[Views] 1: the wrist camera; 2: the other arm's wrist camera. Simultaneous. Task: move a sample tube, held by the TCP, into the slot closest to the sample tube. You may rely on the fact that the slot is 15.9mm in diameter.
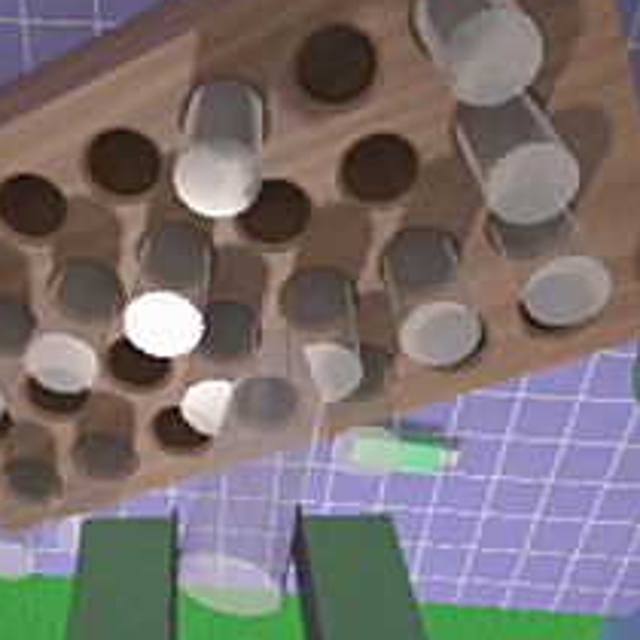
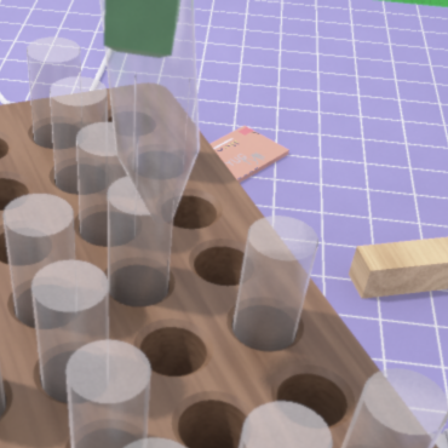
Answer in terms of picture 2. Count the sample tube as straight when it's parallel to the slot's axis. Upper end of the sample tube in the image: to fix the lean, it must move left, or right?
right

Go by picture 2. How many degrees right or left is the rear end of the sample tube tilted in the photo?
7° left.

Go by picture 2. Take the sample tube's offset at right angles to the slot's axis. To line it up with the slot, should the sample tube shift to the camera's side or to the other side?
the other side

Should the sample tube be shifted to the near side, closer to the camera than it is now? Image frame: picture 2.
No

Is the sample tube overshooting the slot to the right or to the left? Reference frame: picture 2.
left

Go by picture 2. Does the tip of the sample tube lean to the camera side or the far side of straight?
It leans to the camera side, by 11°.

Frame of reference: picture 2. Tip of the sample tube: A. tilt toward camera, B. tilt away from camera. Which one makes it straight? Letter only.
B

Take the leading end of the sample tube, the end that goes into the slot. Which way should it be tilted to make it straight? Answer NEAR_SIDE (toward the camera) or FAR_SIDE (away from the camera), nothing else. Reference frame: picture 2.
FAR_SIDE
